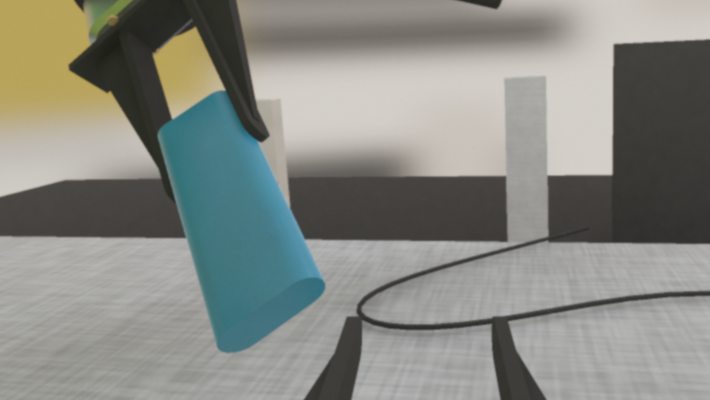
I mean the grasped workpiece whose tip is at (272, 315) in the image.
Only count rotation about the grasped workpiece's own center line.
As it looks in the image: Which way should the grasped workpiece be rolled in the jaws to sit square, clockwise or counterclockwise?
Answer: counterclockwise
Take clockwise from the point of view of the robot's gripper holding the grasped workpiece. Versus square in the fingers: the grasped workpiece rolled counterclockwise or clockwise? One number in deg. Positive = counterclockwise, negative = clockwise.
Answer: 9
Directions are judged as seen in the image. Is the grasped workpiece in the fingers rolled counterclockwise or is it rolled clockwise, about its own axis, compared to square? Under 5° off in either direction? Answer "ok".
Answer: clockwise
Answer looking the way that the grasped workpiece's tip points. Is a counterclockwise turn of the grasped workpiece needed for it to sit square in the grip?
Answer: no
